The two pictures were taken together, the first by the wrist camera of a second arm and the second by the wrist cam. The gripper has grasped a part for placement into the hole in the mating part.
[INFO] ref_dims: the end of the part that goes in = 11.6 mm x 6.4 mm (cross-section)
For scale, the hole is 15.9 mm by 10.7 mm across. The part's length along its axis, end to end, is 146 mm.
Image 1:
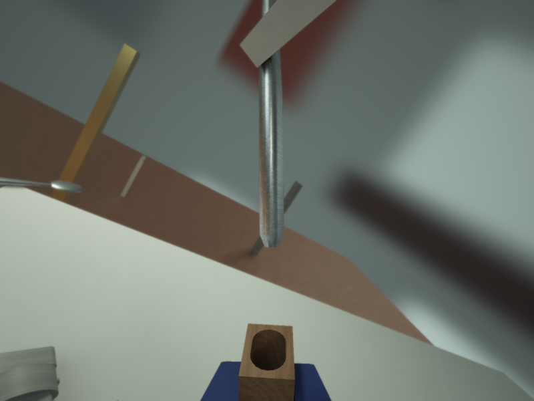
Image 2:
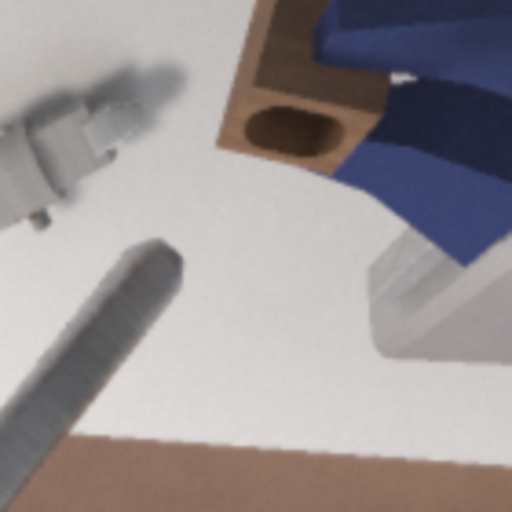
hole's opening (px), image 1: [268, 348]
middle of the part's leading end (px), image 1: [272, 246]
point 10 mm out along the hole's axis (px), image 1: [269, 320]
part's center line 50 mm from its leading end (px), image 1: [270, 99]
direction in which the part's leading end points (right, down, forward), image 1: [0.01, 1.00, -0.07]
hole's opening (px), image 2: [293, 132]
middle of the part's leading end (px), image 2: [167, 252]
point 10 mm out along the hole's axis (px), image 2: [279, 183]
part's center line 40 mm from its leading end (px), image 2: [22, 436]
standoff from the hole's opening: 27.4 mm
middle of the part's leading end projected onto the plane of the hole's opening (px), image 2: [206, 113]
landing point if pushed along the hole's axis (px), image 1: [269, 316]
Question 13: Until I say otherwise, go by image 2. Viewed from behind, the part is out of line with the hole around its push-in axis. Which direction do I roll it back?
Counterclockwise
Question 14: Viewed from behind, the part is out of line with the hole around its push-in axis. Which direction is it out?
Clockwise
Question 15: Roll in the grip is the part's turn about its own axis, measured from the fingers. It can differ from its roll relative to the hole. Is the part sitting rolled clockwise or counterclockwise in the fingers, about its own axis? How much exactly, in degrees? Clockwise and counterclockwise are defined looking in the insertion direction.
clockwise, 9 deg
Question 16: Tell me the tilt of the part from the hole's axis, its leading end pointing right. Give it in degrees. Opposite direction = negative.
20
